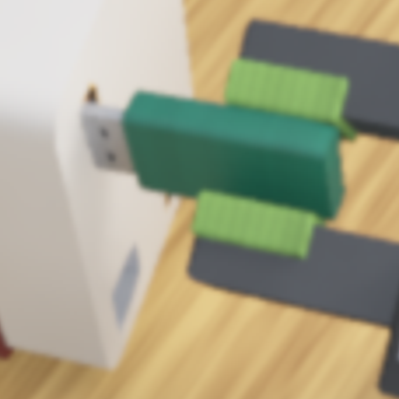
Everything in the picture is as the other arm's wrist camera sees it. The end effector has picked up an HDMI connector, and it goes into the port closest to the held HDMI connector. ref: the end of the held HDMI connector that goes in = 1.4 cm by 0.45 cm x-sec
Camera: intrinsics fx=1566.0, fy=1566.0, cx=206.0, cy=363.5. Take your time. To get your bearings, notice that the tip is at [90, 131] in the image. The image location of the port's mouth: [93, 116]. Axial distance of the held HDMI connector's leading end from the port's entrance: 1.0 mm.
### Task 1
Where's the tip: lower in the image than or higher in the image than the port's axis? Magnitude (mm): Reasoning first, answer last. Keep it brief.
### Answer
Tip at [90, 131], port at [93, 116]
Gap along the axis ≈ 1.0 mm
Pushed straight in, it lands at [85, 130]
Its miss has a component of 15.6 px down in the image
Scale that way ≈ 5.75 px/mm
Offset = 15.6 / 5.75 = 2.7 mm
So: Lower, 2.7 mm
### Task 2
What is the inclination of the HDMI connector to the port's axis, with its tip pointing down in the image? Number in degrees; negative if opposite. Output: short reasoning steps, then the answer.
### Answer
Tip at [90, 131]
30 mm back along its center line: [251, 160]
If it were straight, that would be at [256, 164]
The difference has a component of 3.3 px up in the image
At about 5.95 px/mm, that's 3.3 / 5.95 = 0.6 mm
Its rear end leans asin(0.6 / 30) = 1° that way, so its tip points down in the image
So: +1
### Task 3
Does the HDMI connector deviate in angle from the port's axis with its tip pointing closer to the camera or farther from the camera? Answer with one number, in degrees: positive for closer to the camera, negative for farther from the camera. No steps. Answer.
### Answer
-7
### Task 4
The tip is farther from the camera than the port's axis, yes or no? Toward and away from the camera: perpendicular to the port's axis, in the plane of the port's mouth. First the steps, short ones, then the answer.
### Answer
Tip at [90, 131], port at [93, 116]
Gap along the axis ≈ 1.0 mm
Pushed straight in, it lands at [85, 130]
Its miss has a component of 5.6 px closer to the camera
Scale that way ≈ 1.7 px/mm
Offset = 5.6 / 1.7 = 3.3 mm
So: No
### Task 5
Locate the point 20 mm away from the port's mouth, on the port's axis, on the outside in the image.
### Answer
[202, 137]
